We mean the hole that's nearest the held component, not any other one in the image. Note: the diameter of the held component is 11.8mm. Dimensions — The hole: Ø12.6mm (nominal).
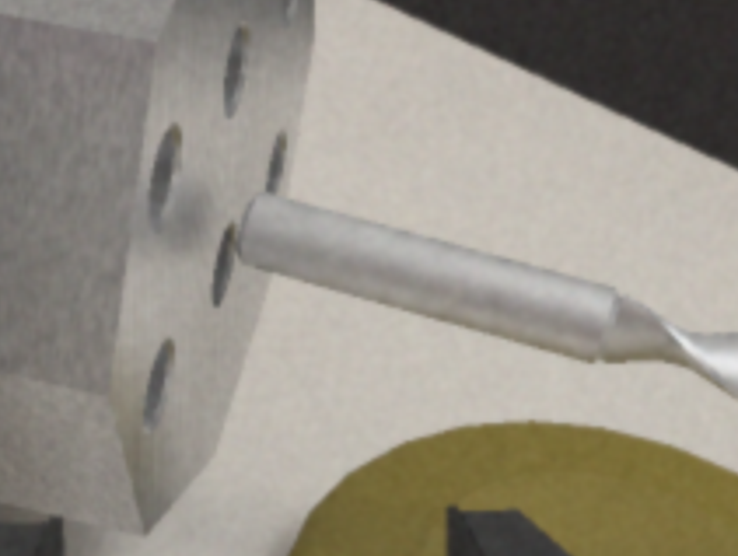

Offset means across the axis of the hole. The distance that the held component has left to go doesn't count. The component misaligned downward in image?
No
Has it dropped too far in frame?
No
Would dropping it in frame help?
Yes
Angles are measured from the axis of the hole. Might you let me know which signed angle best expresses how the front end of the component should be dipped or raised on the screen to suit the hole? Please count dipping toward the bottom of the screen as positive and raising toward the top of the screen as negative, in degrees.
+4°
